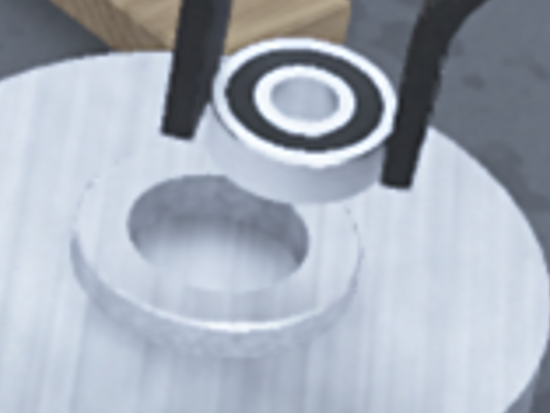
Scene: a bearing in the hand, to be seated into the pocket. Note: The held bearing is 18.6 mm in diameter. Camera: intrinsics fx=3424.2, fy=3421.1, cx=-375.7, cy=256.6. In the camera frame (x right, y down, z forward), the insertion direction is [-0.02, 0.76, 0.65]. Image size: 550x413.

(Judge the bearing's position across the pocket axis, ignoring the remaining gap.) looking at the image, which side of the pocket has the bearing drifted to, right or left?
right
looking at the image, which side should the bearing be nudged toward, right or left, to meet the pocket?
left
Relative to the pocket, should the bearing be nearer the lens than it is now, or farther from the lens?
Farther
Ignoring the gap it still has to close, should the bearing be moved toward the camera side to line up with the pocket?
No
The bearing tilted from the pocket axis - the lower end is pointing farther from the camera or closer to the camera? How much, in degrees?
Farther, 4.5°
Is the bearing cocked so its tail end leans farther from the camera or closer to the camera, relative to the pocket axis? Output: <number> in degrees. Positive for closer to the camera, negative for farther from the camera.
4.5
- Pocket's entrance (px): [218, 231]
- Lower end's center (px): [297, 141]
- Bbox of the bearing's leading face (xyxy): [204, 79, 390, 204]
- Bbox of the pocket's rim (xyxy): [126, 174, 309, 291]
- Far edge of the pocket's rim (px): [228, 176]
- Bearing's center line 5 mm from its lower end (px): [303, 104]
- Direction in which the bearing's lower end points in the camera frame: [0.01, 0.71, 0.71]
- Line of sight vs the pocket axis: 50.7°
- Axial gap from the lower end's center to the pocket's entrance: 16 mm
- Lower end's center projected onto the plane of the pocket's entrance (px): [273, 263]
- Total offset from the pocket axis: 7 mm
